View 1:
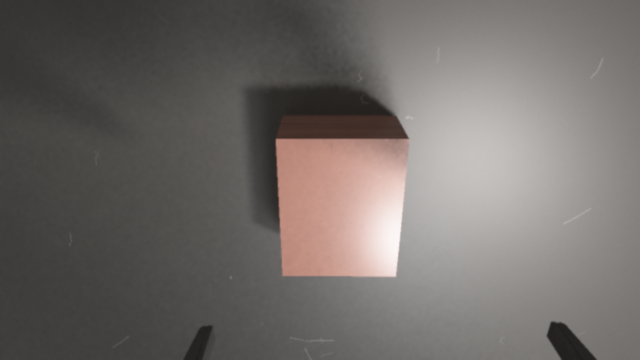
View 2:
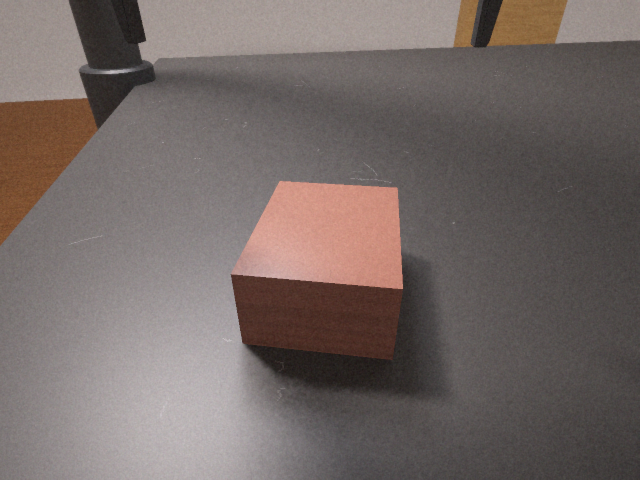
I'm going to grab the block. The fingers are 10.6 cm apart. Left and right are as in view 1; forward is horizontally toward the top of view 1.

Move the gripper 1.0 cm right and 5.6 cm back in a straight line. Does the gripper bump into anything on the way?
No.
